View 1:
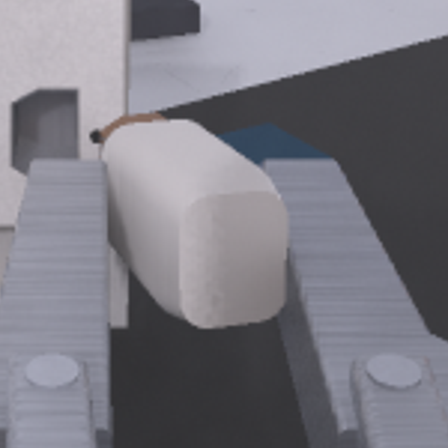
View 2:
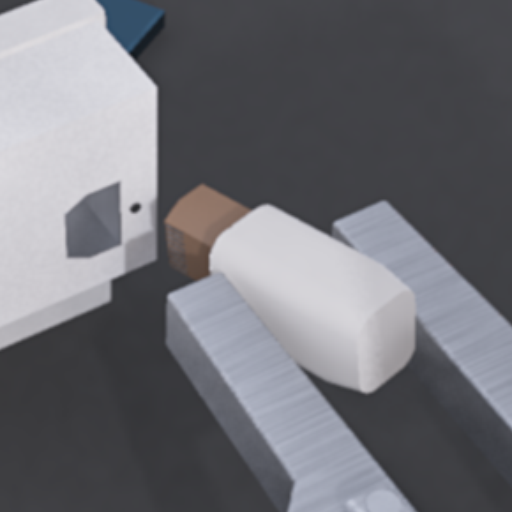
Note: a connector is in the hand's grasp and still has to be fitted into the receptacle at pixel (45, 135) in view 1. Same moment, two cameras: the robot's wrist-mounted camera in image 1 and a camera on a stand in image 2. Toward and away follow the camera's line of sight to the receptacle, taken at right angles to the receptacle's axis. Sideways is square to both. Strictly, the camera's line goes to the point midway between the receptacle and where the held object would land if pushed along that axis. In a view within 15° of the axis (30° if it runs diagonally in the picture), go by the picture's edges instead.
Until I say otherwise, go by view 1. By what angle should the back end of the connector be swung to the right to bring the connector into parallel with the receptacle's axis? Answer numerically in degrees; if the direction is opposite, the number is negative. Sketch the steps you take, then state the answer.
Leading end at (128, 160)
30 mm back along its center line: (204, 231)
If it were straight, that would be at (135, 272)
The difference has a component of 68.2 px to the right
At about 8.97 px/mm, that's 68.2 / 8.97 = 7.6 mm
Its back end leans asin(7.6 / 30) = 15° that way, so its leading end points to the left
Answer: -15

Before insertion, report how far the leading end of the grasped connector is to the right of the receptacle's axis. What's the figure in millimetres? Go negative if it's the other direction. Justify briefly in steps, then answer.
Leading end at (128, 160), receptacle at (45, 135)
Gap along the axis ≈ 7.7 mm
Pushed straight in, it lands at (127, 137)
Its miss has a component of 82.2 px to the right
Scale that way ≈ 7.11 px/mm
Offset = 82.2 / 7.11 = 11.6 mm
Answer: 11.6

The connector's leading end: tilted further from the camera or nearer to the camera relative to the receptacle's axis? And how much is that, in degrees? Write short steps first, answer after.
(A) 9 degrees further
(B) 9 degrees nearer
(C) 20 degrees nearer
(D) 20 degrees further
Leading end at (128, 160)
30 mm back along its center line: (204, 231)
If it were straight, that would be at (135, 272)
The difference has a component of 37.2 px nearer to the camera
At about 8.14 px/mm, that's 37.2 / 8.14 = 4.6 mm
Its back end leans asin(4.6 / 30) = 9° that way, so its leading end points further from the camera
Answer: A
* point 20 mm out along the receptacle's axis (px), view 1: (38, 199)
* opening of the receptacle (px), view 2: (93, 224)
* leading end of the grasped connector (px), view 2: (185, 229)
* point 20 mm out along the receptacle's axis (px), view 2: (160, 309)
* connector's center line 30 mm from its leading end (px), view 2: (336, 313)
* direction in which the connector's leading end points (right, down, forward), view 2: [-0.64, -0.40, 0.65]
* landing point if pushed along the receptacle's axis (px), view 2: (159, 197)
